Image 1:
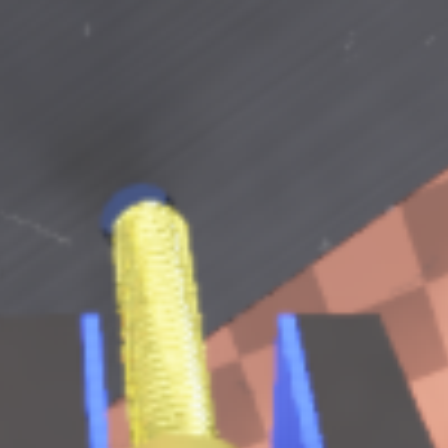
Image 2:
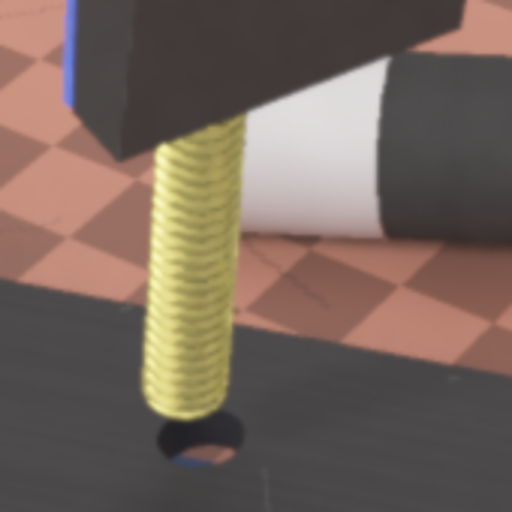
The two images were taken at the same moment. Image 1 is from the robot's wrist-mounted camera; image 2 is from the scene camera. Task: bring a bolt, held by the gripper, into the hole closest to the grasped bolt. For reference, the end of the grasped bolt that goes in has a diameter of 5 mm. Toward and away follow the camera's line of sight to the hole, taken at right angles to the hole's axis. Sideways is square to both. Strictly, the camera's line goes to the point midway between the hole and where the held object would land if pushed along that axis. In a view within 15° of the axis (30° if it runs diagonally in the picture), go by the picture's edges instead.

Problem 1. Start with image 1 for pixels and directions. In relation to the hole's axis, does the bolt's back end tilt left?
Yes
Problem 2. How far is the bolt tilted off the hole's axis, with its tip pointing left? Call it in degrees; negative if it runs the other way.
-10
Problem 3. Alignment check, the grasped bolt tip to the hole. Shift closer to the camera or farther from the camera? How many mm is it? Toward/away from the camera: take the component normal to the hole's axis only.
1 mm farther
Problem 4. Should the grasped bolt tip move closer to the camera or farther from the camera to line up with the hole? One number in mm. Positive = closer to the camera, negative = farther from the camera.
-1
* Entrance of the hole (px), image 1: [138, 220]
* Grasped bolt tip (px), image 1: [149, 234]
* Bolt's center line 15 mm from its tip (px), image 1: [163, 351]
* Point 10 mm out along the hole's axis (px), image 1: [170, 282]
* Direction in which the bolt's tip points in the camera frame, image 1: [0.00, -0.42, 0.91]
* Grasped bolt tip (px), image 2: [184, 391]
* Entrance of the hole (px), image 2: [200, 436]
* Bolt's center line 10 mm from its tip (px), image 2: [192, 268]
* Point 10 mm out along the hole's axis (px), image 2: [184, 306]
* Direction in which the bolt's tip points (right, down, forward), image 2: [-0.11, 0.74, 0.66]
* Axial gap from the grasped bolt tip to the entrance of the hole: 4 mm
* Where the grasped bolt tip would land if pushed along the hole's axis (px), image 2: [191, 443]
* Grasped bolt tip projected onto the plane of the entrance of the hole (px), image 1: [136, 209]
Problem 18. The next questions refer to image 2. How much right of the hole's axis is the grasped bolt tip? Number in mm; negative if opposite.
-1
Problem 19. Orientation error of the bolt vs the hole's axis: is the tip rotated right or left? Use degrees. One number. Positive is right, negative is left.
-8
